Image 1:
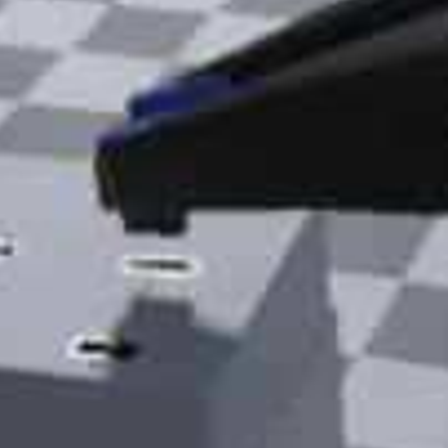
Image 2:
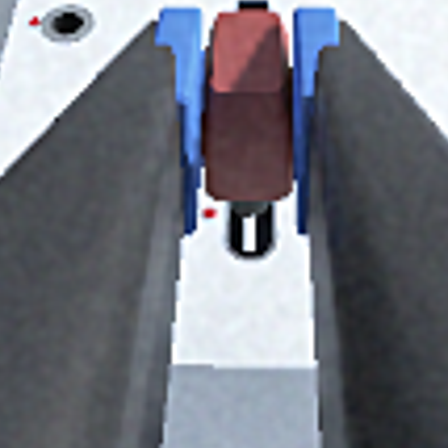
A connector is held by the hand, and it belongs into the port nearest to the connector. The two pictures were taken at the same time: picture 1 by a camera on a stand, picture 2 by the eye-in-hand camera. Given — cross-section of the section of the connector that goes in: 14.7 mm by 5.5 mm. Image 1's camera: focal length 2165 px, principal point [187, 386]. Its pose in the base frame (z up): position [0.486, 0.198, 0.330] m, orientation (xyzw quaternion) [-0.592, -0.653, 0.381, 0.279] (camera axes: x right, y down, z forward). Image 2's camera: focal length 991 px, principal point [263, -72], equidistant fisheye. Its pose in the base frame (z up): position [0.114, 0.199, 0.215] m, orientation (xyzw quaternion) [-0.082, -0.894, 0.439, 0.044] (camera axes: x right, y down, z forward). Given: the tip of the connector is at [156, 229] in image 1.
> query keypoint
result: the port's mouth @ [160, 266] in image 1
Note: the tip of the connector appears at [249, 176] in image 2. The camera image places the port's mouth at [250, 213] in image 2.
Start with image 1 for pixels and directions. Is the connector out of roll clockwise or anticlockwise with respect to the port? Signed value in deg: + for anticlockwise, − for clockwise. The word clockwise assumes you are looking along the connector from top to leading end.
0

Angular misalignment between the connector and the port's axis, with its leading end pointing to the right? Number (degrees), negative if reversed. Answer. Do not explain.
2
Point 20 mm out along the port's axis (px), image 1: [151, 182]
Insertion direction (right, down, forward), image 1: [0.09, 0.83, 0.55]
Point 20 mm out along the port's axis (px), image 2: [250, 123]
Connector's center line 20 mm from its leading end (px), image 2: [247, 71]
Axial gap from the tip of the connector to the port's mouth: 8.9 mm
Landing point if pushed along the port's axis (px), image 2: [249, 214]
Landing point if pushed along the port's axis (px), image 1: [160, 266]
